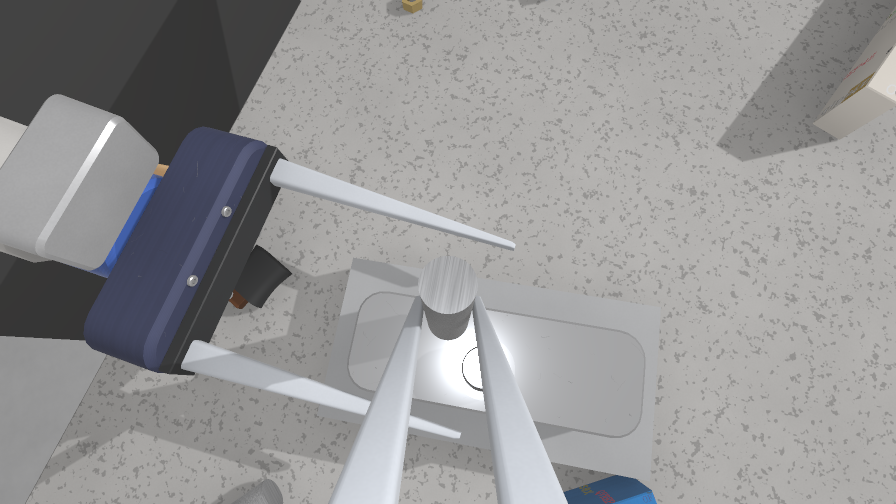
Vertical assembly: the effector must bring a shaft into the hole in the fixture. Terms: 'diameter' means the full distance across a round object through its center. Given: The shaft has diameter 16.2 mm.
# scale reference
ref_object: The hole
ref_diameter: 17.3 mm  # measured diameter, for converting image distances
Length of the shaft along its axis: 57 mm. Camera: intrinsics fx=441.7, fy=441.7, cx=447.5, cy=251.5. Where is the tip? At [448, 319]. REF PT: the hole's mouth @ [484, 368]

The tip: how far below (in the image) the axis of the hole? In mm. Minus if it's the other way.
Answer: -19

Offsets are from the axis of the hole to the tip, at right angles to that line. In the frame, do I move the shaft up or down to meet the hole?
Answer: down

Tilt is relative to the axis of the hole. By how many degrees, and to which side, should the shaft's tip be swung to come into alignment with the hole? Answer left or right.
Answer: 3.1 degrees, right
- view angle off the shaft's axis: 9.4 degrees
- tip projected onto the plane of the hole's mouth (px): [448, 319]
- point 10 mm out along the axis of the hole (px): [484, 368]

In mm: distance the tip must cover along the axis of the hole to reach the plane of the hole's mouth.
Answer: Can't tell exactly when looking along the axis: roughly 0 to 8 mm. A look from the side would settle it.
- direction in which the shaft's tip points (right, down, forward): [0.00, 0.31, 0.95]

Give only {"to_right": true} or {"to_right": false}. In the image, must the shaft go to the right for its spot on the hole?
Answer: {"to_right": true}

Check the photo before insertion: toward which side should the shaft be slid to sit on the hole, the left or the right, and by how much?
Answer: The right, 14 mm
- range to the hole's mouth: 17.6 cm
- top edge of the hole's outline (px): [483, 345]
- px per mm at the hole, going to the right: 2.6
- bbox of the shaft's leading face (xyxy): [427, 299, 468, 340]
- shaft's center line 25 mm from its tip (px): [448, 307]

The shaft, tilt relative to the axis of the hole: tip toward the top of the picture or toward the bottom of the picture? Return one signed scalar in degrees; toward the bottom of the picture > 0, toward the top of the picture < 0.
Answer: 4.1
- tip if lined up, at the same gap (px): [484, 368]
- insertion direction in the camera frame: [0.05, 0.24, 0.97]
